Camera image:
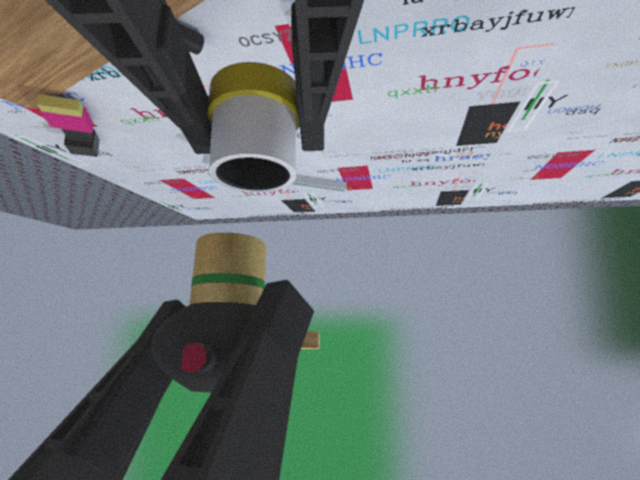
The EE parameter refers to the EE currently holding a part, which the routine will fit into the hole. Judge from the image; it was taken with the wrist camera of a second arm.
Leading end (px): [232, 242]
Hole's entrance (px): [253, 175]
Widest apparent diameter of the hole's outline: 70 px
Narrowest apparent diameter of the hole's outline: 31 px
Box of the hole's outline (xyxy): [218, 158, 287, 189]
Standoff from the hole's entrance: 18.2 mm
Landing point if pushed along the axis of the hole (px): [234, 183]
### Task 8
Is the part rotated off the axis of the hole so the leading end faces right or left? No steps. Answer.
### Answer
Right
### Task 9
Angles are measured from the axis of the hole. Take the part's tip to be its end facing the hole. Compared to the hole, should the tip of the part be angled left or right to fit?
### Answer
Left.
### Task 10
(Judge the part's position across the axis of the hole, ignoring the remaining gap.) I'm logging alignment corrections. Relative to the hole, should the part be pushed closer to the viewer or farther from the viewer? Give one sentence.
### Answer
It should be pushed closer to the viewer.
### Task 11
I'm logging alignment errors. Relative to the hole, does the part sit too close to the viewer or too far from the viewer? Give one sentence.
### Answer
It sits too far from the viewer.
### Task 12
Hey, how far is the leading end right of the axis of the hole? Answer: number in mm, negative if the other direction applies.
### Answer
-5.2
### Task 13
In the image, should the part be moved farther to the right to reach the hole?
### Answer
Yes
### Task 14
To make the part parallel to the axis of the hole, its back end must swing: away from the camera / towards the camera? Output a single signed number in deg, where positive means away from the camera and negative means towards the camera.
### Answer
0.3
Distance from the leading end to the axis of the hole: 8.0 mm
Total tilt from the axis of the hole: 1.8°
